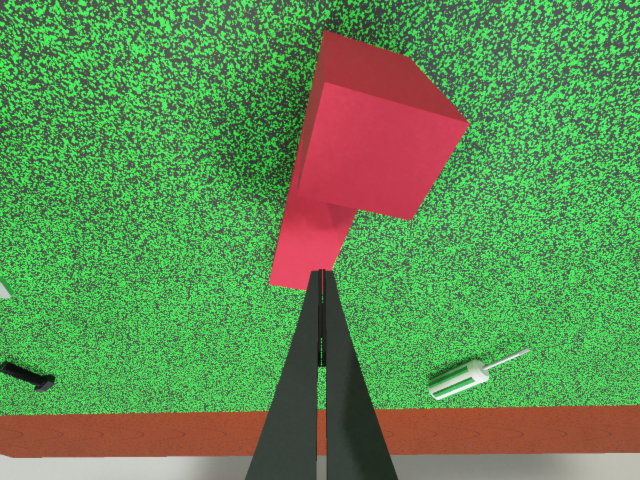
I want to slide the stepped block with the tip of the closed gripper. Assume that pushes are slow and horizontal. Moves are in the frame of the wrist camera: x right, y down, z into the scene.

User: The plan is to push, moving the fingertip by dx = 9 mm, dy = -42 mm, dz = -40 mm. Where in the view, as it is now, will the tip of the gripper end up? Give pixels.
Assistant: (350, 163)

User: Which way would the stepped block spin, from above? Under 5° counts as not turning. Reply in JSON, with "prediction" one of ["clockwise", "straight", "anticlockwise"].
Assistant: {"prediction": "straight"}

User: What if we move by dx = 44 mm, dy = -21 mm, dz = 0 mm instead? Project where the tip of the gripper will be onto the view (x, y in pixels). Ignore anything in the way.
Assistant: (418, 233)

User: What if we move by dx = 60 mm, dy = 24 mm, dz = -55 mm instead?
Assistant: (542, 390)

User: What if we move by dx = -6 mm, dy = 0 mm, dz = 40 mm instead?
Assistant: (310, 269)

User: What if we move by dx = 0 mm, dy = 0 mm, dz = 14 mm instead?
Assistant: (321, 274)

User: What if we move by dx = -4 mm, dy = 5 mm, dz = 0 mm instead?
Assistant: (312, 287)
